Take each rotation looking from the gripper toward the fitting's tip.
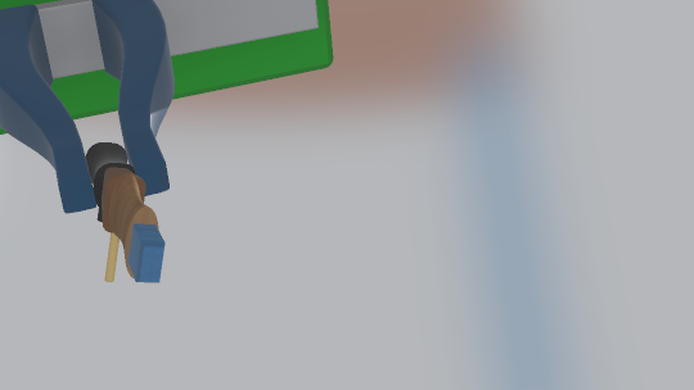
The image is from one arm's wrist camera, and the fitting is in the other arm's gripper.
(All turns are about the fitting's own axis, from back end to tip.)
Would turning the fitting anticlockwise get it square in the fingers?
no

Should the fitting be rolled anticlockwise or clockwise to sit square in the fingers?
clockwise

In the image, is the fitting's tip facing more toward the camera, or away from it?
toward
